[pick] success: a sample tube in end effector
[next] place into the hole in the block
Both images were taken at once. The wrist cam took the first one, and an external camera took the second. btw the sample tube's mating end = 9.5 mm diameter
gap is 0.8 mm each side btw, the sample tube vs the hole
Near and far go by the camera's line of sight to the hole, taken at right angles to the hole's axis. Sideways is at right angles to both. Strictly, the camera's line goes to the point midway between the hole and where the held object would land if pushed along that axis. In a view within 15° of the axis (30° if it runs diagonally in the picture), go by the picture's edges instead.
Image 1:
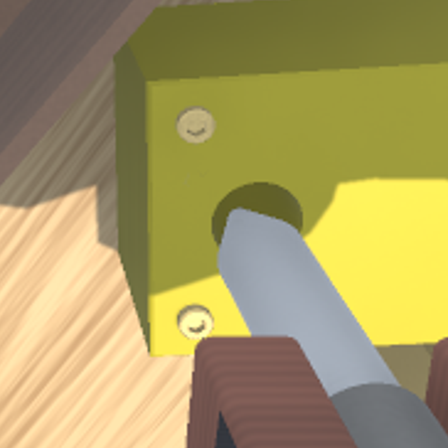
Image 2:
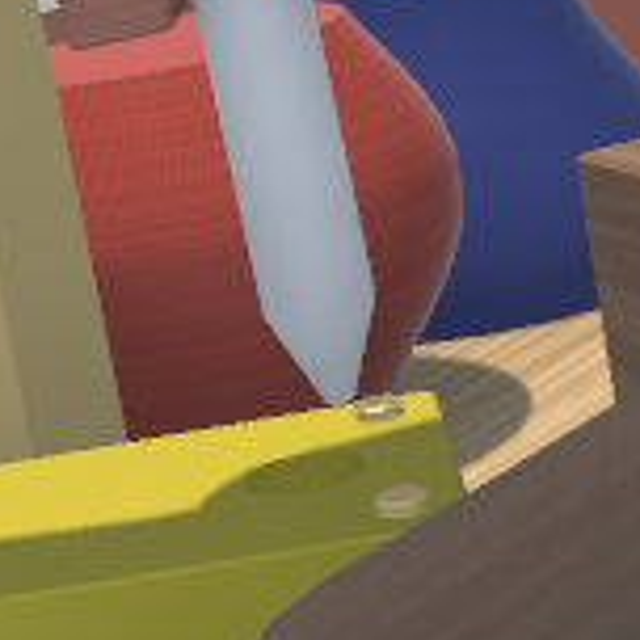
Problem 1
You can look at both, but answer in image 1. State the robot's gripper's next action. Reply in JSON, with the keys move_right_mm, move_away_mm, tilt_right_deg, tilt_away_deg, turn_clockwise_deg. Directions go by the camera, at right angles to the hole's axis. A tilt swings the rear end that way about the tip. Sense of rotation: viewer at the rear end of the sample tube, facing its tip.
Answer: {"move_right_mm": 1.6, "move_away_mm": 6.5, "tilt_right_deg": -2, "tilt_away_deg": -1, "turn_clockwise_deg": 0}
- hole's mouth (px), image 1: (257, 223)
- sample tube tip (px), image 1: (238, 217)
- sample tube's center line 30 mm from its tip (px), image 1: (333, 381)
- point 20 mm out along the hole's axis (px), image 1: (307, 317)
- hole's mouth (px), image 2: (304, 472)
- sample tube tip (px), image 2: (340, 400)
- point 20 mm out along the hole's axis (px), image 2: (264, 254)
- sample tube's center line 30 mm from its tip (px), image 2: (265, 58)
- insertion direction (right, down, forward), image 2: [0.20, 0.96, 0.22]
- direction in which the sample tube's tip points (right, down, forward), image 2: [0.24, 0.95, 0.21]
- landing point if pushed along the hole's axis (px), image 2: (355, 483)
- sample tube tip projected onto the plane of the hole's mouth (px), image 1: (222, 186)
